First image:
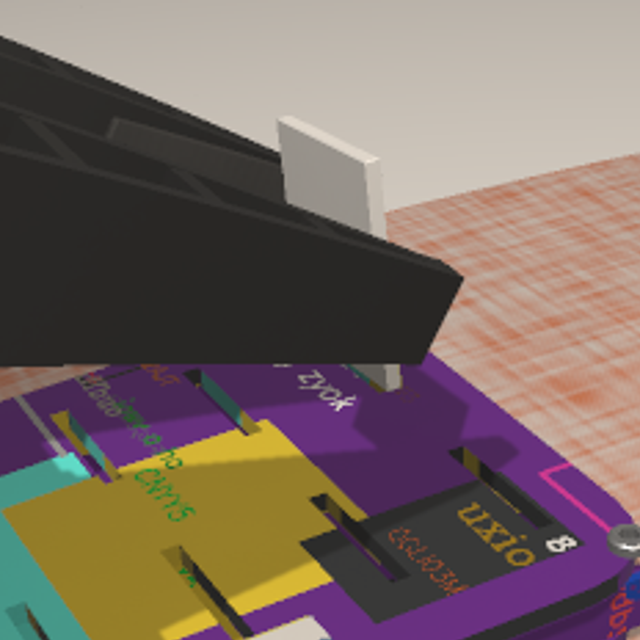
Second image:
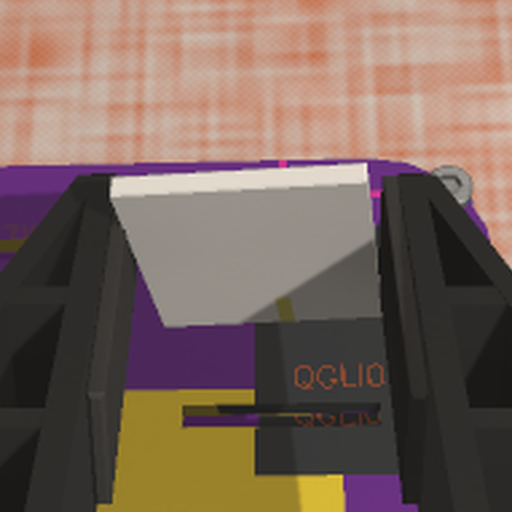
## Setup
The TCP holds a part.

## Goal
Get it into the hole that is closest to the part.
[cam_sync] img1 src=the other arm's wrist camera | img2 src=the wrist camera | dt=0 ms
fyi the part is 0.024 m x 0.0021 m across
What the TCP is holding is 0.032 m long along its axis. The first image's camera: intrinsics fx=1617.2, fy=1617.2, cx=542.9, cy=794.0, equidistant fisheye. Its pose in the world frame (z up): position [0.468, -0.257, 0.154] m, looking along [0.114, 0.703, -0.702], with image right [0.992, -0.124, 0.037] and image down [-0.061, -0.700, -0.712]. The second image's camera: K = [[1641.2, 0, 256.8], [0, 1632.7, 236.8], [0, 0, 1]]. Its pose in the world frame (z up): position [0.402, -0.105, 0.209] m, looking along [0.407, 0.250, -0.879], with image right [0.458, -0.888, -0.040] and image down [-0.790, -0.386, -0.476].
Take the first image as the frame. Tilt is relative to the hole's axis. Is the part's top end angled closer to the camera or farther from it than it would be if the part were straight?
It's angled farther from the camera.
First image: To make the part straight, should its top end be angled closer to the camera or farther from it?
It should be angled closer to the camera.
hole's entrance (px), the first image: (357, 535)
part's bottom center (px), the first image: (350, 358)
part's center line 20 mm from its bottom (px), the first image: (335, 223)
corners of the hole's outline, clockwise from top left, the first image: (307, 498), (326, 492), (411, 575), (391, 583)
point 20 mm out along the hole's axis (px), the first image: (353, 418)
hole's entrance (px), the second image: (281, 415)
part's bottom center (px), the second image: (272, 313)
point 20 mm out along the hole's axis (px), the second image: (276, 349)
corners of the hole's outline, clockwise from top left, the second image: (182, 405), (380, 402), (381, 425), (181, 428)
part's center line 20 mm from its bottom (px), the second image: (252, 235)
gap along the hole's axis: 29.5 mm
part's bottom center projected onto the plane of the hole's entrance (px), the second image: (280, 415)
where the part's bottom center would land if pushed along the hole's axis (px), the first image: (357, 535)
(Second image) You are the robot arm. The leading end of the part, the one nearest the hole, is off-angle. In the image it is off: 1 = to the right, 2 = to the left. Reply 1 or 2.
1
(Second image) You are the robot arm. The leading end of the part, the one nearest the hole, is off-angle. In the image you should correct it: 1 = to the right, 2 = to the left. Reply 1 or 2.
2
